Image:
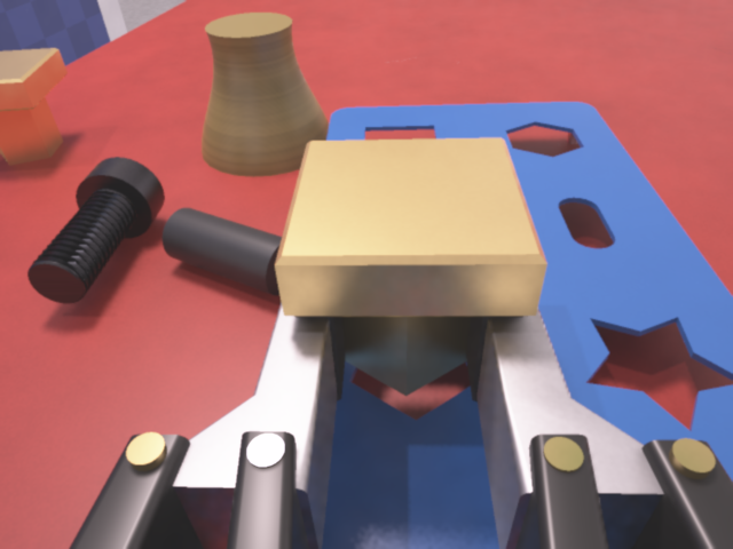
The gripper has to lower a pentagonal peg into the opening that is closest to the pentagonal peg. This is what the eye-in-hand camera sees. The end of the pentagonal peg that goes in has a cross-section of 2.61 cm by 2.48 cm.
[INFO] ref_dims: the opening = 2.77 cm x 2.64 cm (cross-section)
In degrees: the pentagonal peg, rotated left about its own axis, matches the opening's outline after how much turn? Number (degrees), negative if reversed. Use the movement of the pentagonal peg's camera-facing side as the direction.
-1
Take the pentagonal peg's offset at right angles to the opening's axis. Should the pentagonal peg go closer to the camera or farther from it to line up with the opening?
Farther
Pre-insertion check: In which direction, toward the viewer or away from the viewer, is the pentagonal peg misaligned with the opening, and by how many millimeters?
Toward the viewer, 1 mm
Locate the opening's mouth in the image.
(413,364)
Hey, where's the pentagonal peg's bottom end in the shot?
(405,343)
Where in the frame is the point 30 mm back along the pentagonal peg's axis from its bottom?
(406,226)
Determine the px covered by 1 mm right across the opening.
4.6
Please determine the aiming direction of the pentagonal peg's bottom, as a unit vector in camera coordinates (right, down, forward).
[0.04, 0.77, 0.64]
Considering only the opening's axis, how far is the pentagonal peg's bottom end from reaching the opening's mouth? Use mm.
8 mm
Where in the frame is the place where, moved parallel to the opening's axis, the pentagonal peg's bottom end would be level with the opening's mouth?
(404,367)
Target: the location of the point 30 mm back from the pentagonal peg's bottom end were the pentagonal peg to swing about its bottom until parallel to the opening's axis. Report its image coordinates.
(406,226)
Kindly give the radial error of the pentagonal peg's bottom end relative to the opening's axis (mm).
2 mm
